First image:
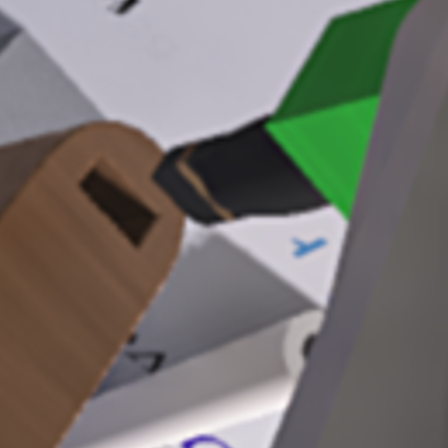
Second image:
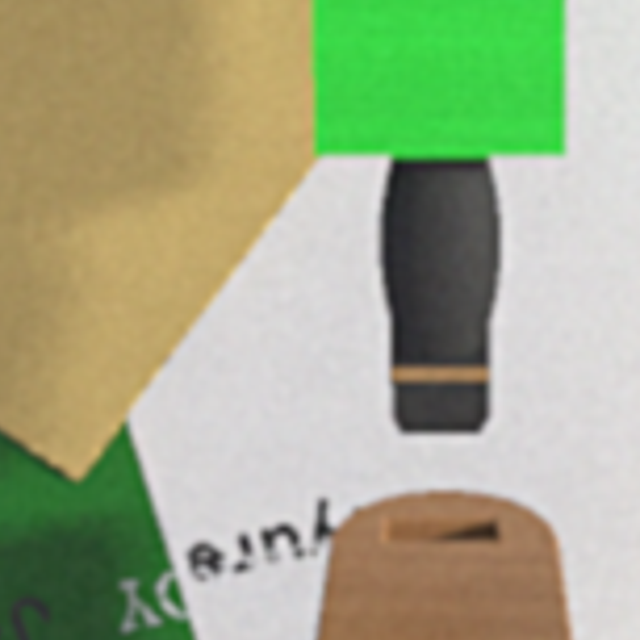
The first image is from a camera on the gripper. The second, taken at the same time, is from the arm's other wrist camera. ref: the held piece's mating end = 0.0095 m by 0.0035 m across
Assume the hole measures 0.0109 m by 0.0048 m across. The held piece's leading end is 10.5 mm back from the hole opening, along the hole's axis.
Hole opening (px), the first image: (120, 200)
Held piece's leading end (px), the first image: (176, 190)
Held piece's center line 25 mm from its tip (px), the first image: (338, 150)
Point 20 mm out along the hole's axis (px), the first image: (234, 177)
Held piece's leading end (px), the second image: (440, 429)
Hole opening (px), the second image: (441, 528)
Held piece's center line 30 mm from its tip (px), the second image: (439, 121)
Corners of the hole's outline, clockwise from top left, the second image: (386, 517), (496, 517), (497, 540), (384, 540)
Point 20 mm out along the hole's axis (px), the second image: (441, 334)
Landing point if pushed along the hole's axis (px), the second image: (441, 530)
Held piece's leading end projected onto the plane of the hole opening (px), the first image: (118, 201)
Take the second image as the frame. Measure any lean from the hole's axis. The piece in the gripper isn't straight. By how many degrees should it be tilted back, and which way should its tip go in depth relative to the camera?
2.5°, tip away from the camera
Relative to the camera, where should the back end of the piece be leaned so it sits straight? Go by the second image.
Toward the camera
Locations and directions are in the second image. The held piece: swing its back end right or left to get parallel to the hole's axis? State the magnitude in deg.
Right, 0.1°
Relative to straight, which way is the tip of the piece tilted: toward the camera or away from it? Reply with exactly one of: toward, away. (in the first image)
toward
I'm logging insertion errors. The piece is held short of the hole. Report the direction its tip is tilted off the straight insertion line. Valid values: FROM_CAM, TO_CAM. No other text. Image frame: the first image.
TO_CAM
